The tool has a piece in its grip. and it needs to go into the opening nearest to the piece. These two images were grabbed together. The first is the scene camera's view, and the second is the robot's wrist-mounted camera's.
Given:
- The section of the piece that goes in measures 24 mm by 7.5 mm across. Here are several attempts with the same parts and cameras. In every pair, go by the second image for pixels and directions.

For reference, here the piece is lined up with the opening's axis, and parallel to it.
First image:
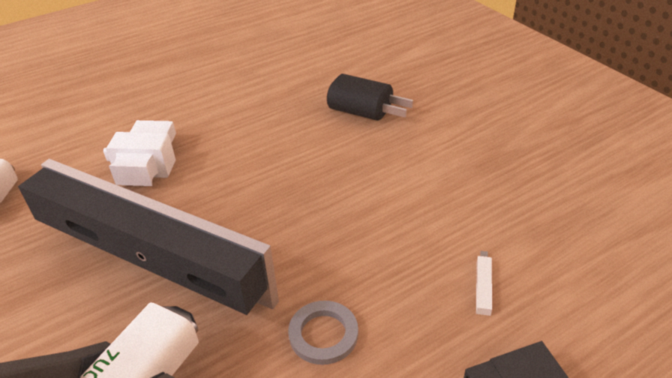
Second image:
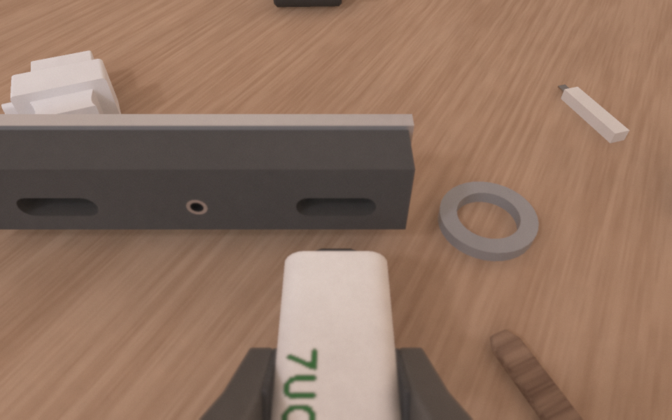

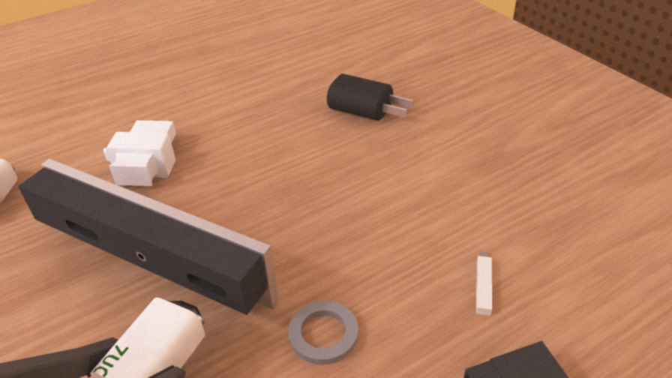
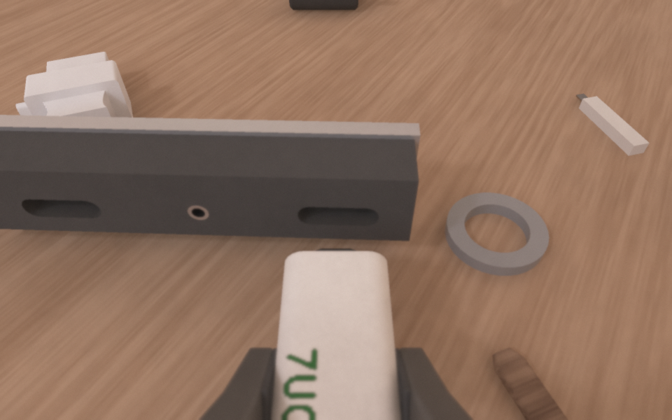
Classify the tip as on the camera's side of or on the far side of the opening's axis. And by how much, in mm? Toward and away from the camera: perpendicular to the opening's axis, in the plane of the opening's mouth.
0.1 mm to the camera's side
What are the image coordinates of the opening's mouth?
[338, 216]

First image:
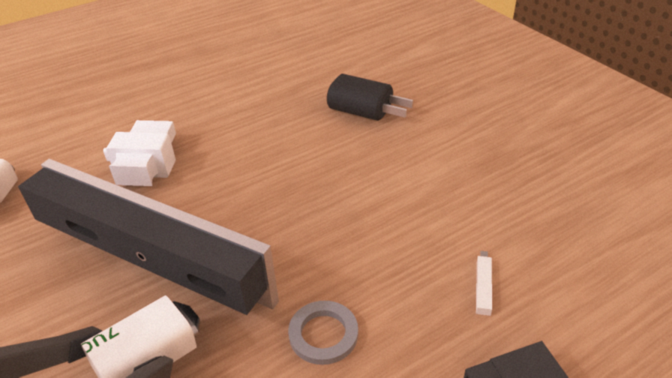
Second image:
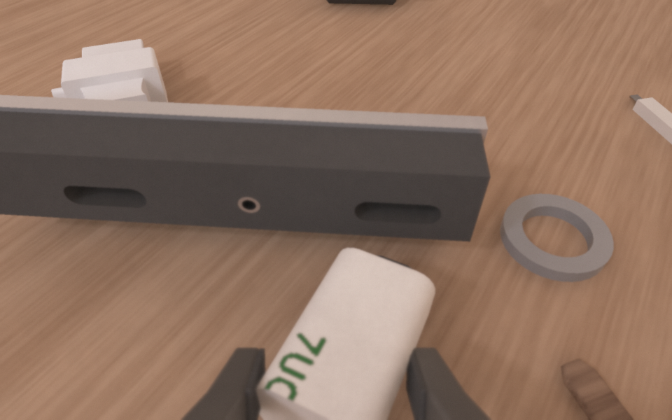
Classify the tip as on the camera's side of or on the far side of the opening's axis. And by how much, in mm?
8.4 mm to the far side
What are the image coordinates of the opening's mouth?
[397, 213]

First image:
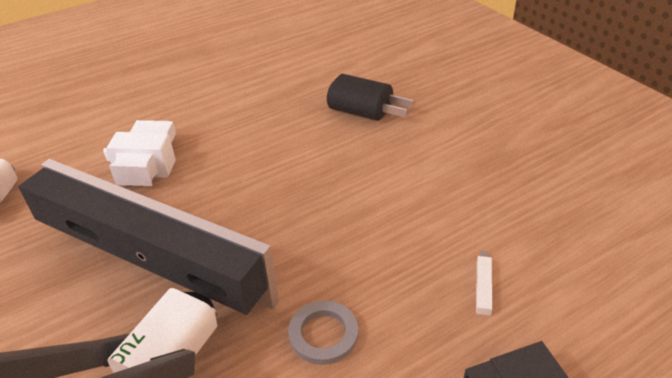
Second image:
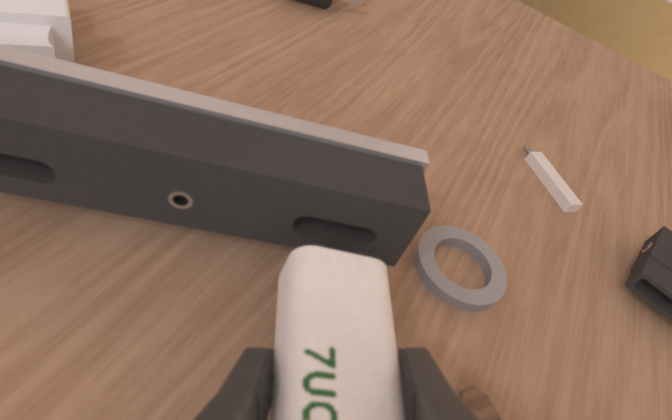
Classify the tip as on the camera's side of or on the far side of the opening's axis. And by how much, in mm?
3.4 mm to the far side
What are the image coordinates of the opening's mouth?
[334, 231]
